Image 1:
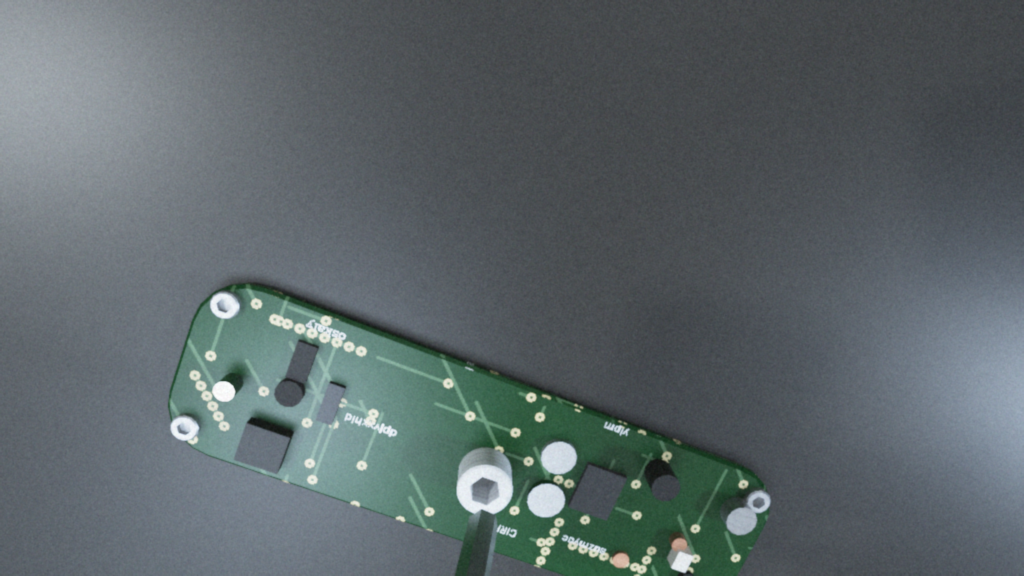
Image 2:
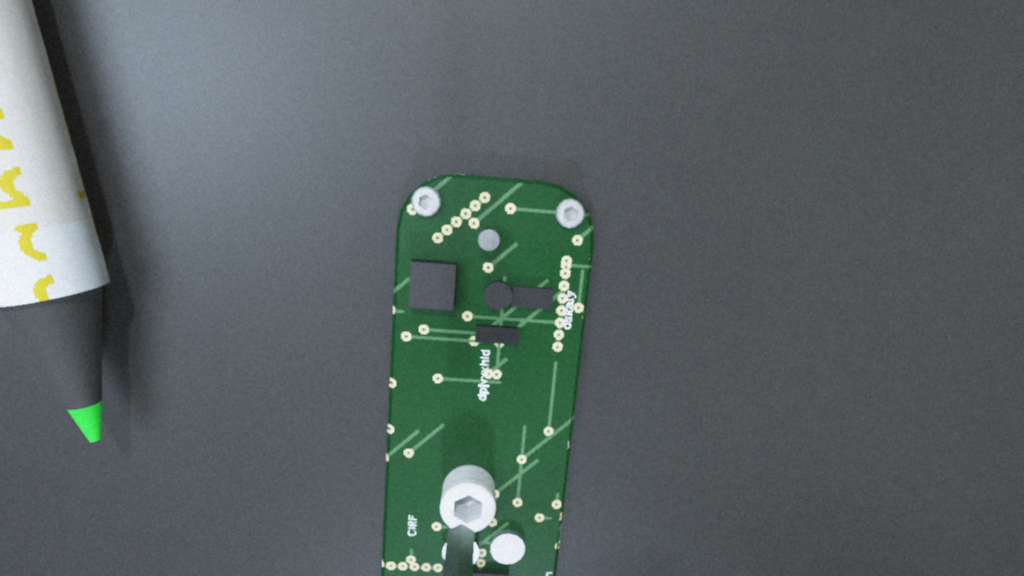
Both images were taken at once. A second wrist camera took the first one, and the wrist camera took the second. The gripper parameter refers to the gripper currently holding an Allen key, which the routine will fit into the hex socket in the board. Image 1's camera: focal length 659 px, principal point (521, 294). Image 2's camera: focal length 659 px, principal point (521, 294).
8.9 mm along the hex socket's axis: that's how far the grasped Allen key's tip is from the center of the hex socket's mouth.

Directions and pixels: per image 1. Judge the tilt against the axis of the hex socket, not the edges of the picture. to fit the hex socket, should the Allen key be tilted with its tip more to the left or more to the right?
left
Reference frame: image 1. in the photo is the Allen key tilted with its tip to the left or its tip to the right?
right
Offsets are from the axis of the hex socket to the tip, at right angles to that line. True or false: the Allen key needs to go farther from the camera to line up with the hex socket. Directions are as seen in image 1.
False
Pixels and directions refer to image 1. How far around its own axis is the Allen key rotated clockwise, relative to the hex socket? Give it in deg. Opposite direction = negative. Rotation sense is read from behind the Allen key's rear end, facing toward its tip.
0
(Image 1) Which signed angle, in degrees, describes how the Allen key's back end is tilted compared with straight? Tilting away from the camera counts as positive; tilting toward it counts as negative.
-2°
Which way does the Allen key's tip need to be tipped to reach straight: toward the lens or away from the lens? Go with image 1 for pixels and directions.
Toward the lens, by 2°.
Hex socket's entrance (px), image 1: (484, 491)
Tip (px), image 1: (483, 521)
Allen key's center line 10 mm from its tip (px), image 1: (477, 553)
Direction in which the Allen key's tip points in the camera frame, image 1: [0.06, -0.20, 0.98]
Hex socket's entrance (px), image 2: (467, 509)
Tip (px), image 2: (460, 536)
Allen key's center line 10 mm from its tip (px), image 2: (458, 565)
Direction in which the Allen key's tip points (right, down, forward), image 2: [-0.05, -0.13, 0.99]
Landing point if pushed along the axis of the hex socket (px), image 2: (462, 510)
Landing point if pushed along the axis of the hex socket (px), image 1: (484, 496)
